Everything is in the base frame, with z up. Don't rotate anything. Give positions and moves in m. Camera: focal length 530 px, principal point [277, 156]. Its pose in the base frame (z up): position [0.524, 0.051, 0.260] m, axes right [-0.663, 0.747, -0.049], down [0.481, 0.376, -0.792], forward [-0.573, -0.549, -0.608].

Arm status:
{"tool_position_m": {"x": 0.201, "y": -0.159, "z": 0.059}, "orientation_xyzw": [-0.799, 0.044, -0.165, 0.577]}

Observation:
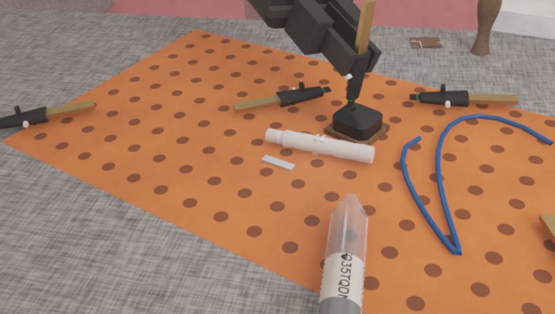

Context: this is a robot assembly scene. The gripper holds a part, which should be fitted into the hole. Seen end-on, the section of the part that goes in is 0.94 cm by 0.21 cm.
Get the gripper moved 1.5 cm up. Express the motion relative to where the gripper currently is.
{"x": 0.000, "y": 0.000, "z": 0.015}
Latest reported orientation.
[-0.799, 0.044, -0.165, 0.577]
